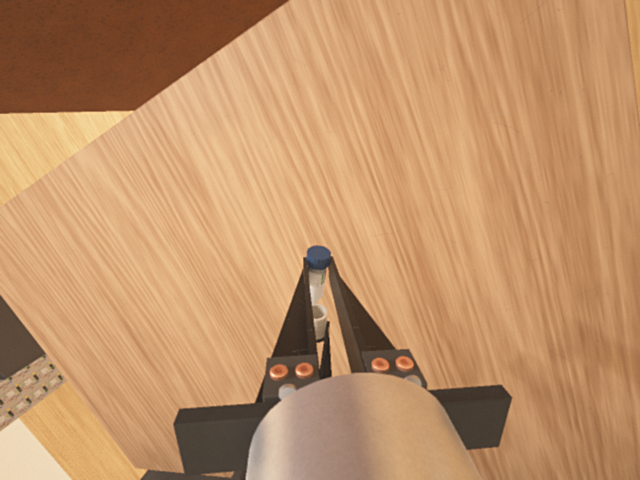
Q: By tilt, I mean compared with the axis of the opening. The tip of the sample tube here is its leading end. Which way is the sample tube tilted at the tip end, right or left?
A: Left

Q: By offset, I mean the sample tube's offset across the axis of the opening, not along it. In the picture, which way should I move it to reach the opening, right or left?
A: right

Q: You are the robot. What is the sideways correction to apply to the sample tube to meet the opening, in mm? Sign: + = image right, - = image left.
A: +2.7 mm

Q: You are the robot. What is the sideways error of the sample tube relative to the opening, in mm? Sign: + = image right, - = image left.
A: -2.7 mm

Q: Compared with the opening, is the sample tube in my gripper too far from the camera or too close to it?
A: It's too close to the camera.
